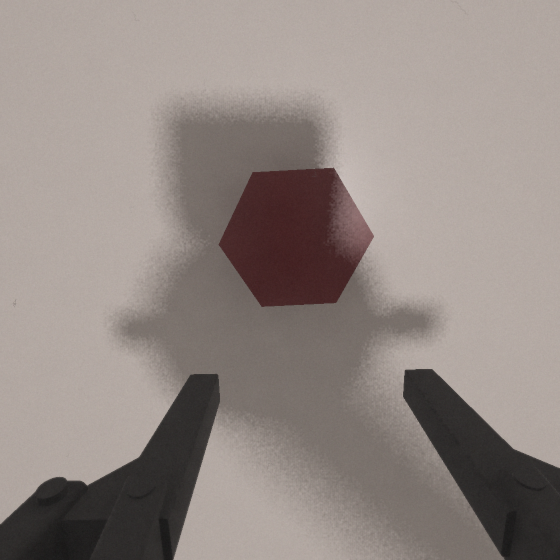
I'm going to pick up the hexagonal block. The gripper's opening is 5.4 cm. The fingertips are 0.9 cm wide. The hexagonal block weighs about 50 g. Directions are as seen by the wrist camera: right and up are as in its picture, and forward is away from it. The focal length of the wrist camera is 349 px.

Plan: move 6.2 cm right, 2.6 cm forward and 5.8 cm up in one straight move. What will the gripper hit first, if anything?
The hexagonal block

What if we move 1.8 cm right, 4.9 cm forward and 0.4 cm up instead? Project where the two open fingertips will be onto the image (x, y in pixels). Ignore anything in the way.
[279, 342] and [404, 339]

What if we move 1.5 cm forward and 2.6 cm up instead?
[226, 297] and [388, 293]

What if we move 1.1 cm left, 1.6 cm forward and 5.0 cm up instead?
[195, 225] and [354, 221]

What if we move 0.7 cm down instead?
[219, 412] and [403, 408]

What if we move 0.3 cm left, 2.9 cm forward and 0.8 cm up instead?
[225, 342] and [368, 339]

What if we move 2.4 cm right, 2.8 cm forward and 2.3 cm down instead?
[295, 425] and [440, 422]

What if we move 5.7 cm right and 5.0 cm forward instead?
[370, 352] and [495, 349]
